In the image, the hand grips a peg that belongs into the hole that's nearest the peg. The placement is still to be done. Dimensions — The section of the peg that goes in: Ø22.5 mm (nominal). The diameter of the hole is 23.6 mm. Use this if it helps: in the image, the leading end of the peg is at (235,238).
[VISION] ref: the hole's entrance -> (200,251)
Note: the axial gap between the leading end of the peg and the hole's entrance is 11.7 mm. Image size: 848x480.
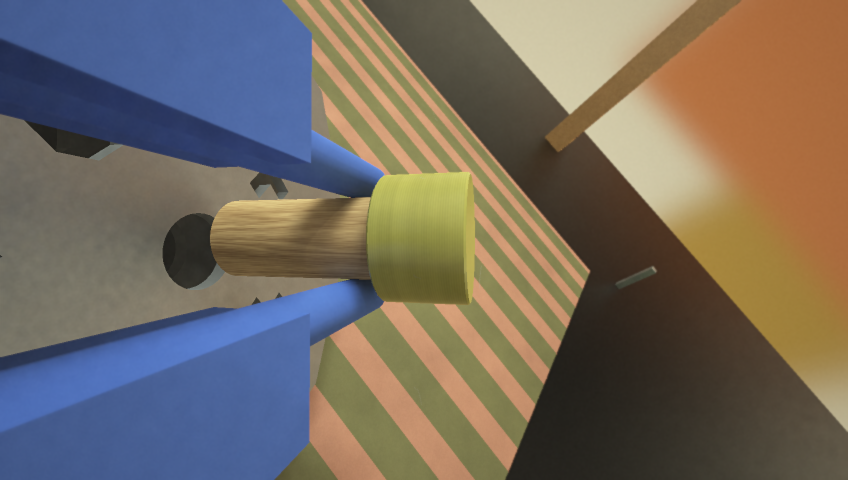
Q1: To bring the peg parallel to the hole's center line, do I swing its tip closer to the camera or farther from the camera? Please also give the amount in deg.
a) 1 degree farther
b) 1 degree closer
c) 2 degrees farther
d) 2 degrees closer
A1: c
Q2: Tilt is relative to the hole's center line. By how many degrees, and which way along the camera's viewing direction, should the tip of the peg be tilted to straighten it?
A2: 2° away from the camera
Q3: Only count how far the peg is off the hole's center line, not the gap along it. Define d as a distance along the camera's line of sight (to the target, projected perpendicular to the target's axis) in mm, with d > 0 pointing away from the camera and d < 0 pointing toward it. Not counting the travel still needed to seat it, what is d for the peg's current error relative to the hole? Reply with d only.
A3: 0.9
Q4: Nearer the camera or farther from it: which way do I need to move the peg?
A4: Nearer the camera.
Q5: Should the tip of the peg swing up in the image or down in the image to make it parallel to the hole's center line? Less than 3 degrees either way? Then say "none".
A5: none
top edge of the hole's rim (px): (202,213)
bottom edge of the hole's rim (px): (198,289)
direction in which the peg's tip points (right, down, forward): [-0.98, 0.00, 0.20]
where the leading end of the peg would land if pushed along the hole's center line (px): (203,237)
